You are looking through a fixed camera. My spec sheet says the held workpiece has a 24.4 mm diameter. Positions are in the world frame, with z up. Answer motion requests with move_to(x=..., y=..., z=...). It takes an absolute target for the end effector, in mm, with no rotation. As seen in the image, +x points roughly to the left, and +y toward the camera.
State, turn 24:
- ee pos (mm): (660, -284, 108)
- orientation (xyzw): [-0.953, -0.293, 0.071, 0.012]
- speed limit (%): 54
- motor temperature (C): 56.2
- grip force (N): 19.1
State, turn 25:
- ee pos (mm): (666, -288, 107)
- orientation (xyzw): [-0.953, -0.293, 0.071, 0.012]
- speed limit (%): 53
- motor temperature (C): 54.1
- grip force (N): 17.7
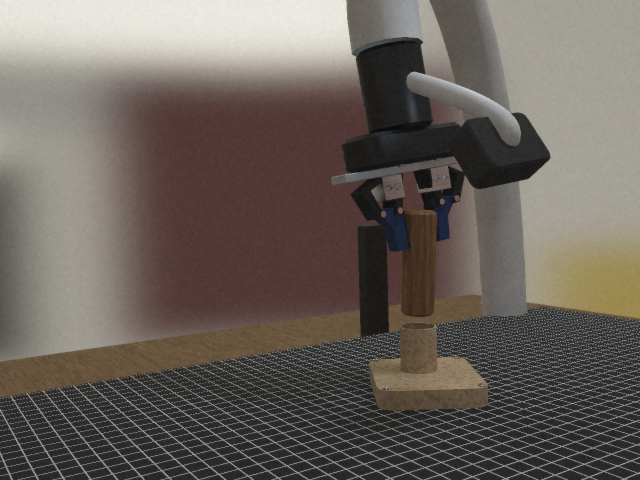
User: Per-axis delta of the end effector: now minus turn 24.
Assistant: (6, -4, -1)

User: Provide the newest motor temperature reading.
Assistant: 54.1 C

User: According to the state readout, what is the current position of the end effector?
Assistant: (666, -288, 107)
